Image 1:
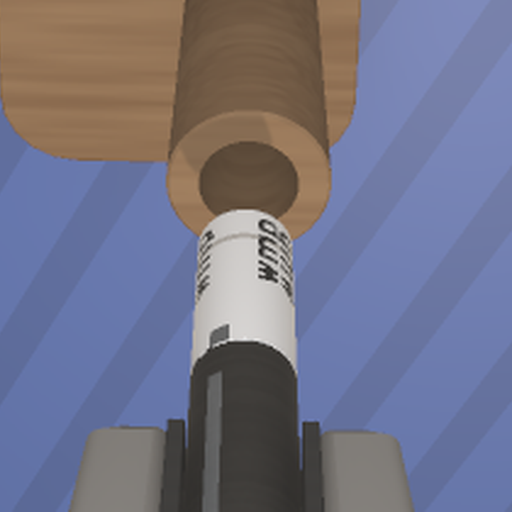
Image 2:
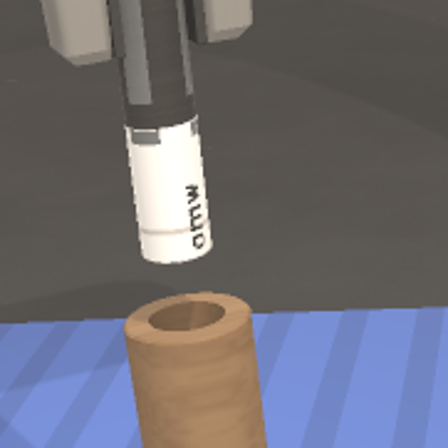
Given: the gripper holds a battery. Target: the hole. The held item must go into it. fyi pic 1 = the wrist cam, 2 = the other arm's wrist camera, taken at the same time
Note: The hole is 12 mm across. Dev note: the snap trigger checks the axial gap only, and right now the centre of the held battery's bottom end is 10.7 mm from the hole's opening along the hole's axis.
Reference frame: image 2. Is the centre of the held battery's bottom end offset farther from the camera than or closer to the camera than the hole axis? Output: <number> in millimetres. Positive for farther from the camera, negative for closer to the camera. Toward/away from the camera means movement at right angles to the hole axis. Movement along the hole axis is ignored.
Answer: -0.7

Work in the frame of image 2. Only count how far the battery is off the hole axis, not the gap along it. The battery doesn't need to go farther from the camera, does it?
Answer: Yes, it does.
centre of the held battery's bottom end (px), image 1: [245, 246]
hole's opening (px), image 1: [248, 184]
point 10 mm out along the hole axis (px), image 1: [248, 238]
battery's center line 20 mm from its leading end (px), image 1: [243, 378]
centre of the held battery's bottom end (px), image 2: [177, 252]
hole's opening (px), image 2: [186, 316]
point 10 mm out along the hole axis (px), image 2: [178, 254]
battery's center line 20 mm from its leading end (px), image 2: [161, 123]
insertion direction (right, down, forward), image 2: [0.07, 0.89, 0.44]
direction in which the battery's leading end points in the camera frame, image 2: [0.07, 0.89, 0.44]
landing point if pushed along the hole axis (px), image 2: [186, 317]
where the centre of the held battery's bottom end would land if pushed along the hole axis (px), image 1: [246, 188]
